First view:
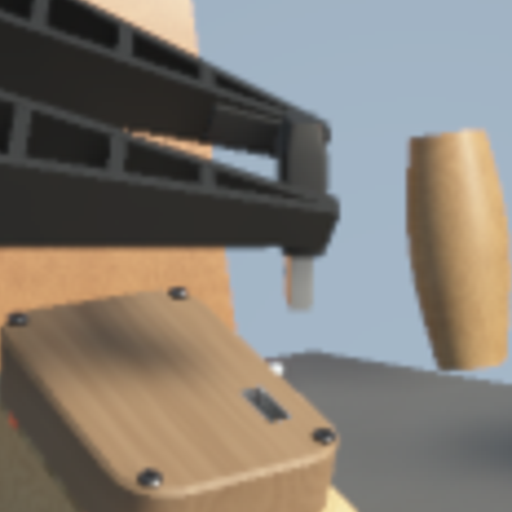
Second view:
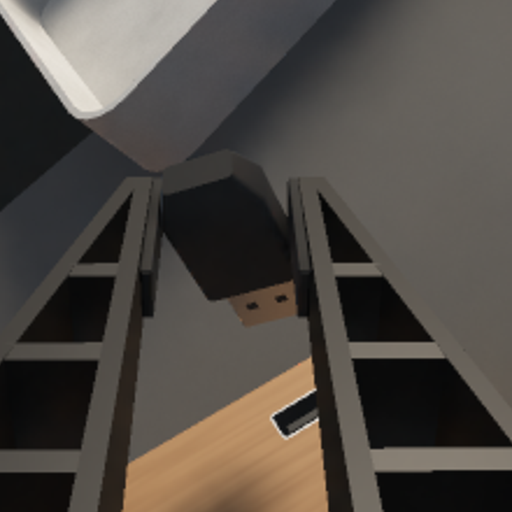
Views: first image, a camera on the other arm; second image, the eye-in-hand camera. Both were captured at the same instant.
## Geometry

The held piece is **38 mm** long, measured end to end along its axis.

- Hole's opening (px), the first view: [265, 404]
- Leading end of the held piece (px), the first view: [297, 302]
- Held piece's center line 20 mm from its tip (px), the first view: [300, 206]
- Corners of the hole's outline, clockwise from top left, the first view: [239, 391], [260, 387], [291, 417], [269, 422]
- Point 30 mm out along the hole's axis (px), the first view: [281, 279]
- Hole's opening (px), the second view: [307, 410]
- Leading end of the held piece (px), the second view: [276, 309]
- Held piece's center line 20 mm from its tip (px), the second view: [237, 242]
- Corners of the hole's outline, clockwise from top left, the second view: [271, 417], [328, 382], [343, 403], [285, 438]
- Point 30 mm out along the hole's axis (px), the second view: [283, 305]
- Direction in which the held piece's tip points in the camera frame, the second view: [0.35, 0.73, 0.59]
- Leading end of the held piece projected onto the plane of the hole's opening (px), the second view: [295, 391]
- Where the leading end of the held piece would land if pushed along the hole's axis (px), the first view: [283, 401]

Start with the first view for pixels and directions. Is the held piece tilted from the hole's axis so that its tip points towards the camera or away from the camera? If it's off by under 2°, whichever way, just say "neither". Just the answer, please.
Towards

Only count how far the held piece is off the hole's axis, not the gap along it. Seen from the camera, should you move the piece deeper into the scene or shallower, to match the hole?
Shallower

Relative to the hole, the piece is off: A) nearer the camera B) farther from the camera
B

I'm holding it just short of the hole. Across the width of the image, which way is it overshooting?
To the right.

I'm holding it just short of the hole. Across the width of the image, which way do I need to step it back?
To the left.

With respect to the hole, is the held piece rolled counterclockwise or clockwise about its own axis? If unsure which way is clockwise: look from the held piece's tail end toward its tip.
Clockwise

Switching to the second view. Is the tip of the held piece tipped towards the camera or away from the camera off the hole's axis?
Away

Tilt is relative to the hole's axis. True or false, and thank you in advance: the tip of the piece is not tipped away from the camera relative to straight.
False
